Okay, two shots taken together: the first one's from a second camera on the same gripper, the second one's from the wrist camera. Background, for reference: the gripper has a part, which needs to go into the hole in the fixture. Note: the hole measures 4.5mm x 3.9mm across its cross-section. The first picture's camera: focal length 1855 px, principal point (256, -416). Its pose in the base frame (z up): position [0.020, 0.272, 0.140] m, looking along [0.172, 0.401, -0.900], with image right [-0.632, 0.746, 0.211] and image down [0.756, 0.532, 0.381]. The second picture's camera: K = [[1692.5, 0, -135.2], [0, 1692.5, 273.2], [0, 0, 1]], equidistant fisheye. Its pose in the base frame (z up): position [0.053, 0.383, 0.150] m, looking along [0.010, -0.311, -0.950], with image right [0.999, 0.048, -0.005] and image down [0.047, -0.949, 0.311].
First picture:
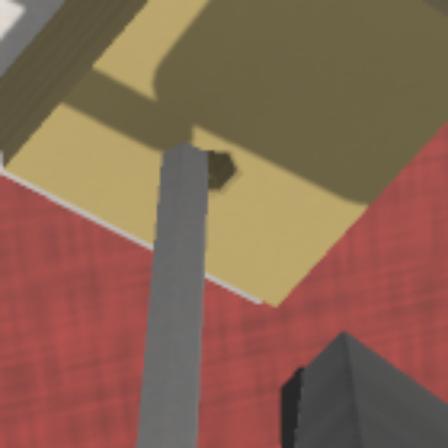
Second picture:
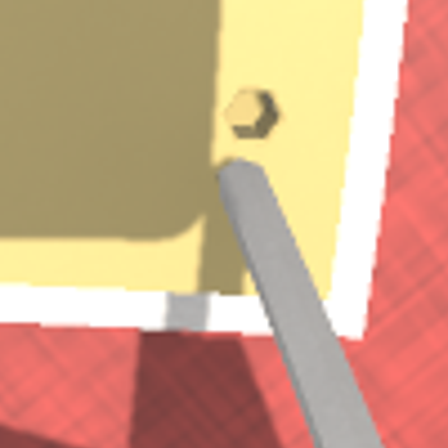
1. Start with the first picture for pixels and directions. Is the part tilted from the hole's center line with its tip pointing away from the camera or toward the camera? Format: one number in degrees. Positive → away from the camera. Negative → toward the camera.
10
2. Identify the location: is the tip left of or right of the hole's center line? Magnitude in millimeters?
left, 1.8 mm
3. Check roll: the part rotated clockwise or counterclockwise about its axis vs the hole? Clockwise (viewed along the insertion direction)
clockwise
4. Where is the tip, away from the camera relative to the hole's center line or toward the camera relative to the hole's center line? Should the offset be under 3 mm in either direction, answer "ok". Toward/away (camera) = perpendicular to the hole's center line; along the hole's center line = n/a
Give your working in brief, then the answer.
The first picture: tip at (185, 162), hole at (211, 173)
The second picture: tip at (240, 178), hole at (254, 116)
Let g be the gap along the axis, d the offset away from the first picture's camera, and s the offset to the right in the first picture
s ≈ -1.8 mm
In the first picture it looks -1.4 mm out along the axis: 0.66 g + 0.75 d + 0.01 s = -1.4
In the second picture it looks -4.2 mm across the axis (right is positive): 1.0 d - 0.05 s = -4.2
Solving: g = 2.8 mm, d = -4.3 mm
Answer: toward
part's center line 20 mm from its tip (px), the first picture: (174, 326)
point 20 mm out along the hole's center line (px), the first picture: (263, 358)
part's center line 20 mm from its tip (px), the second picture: (298, 320)
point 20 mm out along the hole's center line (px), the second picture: (316, 181)
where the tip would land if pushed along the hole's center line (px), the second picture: (232, 169)
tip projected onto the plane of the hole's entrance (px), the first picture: (179, 139)
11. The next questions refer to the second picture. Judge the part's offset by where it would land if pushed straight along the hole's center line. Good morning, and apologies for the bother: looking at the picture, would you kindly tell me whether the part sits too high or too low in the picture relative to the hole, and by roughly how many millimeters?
Too low, by 4.4 mm
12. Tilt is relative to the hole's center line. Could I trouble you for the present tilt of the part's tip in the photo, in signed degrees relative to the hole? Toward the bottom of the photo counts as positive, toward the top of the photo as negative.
-14°
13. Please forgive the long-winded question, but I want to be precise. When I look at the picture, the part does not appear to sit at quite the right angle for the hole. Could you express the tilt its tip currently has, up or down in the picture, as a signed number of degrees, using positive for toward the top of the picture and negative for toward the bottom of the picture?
+14°
